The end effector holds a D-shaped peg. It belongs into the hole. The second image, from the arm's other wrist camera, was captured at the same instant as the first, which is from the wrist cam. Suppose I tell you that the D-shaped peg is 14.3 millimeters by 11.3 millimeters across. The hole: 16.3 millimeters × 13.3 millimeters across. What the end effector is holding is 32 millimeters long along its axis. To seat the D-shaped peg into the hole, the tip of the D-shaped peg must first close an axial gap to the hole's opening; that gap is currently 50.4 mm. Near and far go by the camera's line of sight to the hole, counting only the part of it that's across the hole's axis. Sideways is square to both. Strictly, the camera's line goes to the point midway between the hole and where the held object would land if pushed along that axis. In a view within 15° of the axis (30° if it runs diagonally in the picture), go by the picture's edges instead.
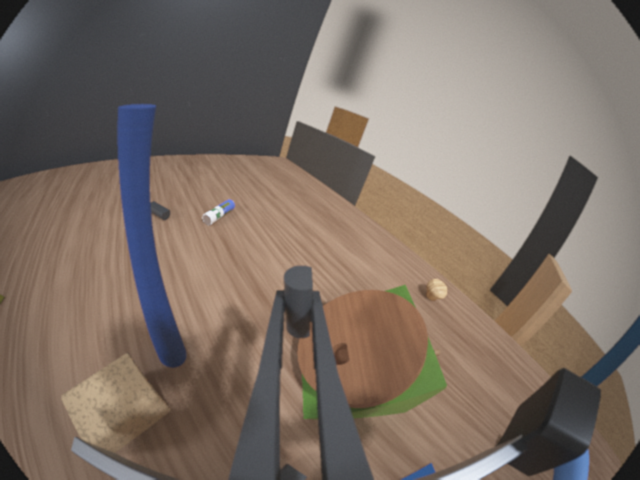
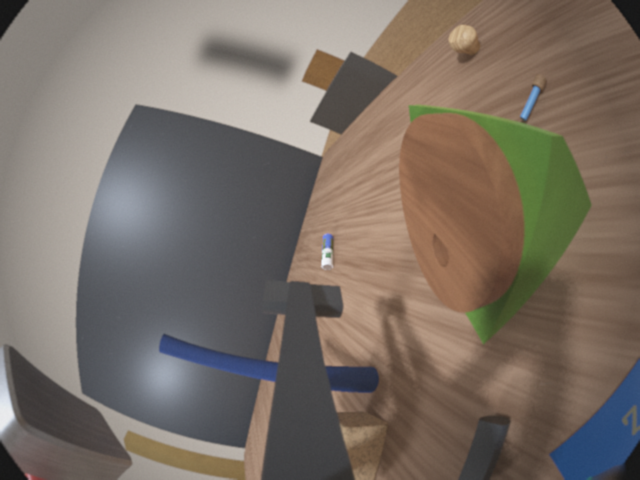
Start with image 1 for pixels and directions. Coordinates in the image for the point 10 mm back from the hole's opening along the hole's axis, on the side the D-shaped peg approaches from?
(336, 346)
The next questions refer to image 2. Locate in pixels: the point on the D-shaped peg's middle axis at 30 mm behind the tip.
(269, 296)
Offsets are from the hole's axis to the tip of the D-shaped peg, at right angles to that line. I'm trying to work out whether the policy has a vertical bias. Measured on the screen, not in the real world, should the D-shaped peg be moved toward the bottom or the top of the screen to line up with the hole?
Top
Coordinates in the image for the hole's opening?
(439, 250)
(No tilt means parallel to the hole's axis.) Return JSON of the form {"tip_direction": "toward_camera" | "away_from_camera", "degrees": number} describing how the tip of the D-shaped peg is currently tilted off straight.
{"tip_direction": "away_from_camera", "degrees": 15}
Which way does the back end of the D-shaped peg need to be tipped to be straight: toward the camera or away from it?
The back end needs to be tipped away from the camera.
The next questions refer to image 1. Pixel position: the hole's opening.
(340, 353)
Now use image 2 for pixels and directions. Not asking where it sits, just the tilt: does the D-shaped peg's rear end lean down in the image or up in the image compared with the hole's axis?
up
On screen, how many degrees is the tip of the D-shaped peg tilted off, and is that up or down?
16°, down
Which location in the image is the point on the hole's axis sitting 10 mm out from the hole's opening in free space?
(421, 255)
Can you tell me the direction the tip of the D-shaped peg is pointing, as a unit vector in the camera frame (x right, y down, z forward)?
[0.98, 0.10, 0.14]
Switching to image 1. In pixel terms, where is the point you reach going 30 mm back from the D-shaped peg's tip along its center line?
(301, 281)
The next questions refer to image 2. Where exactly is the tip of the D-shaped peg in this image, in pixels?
(339, 301)
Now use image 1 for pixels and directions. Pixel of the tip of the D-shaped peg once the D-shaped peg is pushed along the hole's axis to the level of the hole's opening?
(329, 366)
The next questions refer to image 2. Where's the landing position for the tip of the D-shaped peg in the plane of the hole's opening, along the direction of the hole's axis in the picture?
(445, 274)
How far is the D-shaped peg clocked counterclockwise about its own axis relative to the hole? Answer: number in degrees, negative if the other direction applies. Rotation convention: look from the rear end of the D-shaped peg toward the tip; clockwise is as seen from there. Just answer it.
0
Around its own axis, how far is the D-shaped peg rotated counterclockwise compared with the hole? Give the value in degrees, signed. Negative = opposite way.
0
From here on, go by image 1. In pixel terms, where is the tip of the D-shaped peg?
(300, 326)
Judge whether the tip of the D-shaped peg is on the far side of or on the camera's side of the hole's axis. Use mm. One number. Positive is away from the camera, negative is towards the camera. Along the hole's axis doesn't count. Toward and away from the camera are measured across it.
-4.1
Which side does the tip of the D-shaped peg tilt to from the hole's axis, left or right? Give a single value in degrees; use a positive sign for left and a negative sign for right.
20
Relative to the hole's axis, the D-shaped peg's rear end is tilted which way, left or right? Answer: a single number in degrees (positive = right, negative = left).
20
